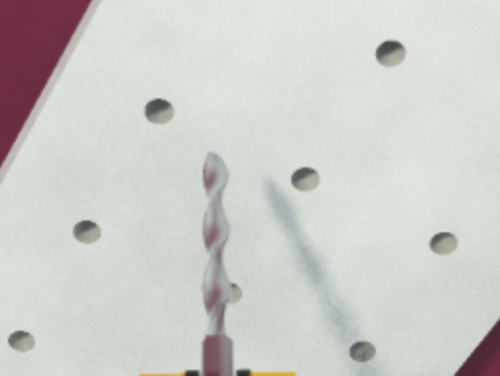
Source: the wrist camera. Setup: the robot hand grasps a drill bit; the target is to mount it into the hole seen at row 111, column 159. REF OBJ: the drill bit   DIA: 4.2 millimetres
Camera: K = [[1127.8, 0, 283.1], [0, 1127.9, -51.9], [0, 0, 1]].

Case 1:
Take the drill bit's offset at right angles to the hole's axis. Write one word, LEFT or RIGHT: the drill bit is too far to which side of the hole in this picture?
RIGHT
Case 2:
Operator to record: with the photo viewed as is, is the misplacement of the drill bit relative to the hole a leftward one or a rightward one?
Rightward
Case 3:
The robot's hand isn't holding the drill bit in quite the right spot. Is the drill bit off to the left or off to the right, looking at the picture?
It's off to the right.
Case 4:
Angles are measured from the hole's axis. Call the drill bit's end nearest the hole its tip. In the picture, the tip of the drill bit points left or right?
left
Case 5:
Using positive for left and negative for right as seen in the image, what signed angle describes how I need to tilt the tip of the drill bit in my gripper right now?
-4°
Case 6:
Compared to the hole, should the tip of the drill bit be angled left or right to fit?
Right.
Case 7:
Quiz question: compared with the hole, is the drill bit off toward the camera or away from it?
Toward it
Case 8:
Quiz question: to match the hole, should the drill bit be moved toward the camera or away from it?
Away from it
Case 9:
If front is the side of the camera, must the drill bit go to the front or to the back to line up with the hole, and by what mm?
To the back, 3.7 mm.
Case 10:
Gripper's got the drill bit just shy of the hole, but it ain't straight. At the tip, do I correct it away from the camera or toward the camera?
Away
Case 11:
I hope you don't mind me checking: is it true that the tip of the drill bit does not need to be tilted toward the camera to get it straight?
Yes
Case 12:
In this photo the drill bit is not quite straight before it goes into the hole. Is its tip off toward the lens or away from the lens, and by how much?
Toward the lens, 13°
